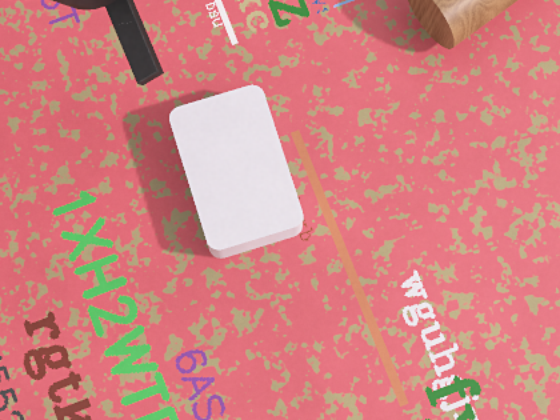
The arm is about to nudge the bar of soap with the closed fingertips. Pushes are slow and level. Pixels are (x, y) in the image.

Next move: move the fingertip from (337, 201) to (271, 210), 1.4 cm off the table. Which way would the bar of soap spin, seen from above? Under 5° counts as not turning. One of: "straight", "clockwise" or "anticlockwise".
clockwise
